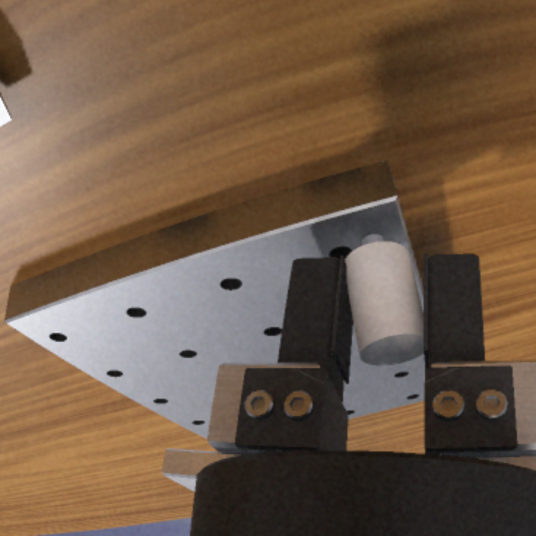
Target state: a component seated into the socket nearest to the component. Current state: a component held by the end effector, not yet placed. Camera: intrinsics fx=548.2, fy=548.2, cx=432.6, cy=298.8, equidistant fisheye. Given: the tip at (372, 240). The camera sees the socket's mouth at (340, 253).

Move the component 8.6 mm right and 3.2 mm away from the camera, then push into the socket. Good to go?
No. That move goes the wrong way. Shift the component 8.6 mm left and 3.2 mm away from the camera. Then slide it straight in.

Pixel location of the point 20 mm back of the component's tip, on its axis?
(386, 309)

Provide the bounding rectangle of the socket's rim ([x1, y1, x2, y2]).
[329, 246, 351, 259]

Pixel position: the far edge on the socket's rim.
(342, 259)

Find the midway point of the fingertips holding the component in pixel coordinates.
(387, 275)

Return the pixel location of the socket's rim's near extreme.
(339, 246)

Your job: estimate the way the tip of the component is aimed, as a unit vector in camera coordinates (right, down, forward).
[-0.22, -0.86, 0.47]

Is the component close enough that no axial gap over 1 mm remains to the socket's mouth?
Yes

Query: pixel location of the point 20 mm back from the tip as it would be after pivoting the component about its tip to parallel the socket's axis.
(386, 308)

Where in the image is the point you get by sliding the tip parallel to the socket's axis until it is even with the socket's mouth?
(372, 240)
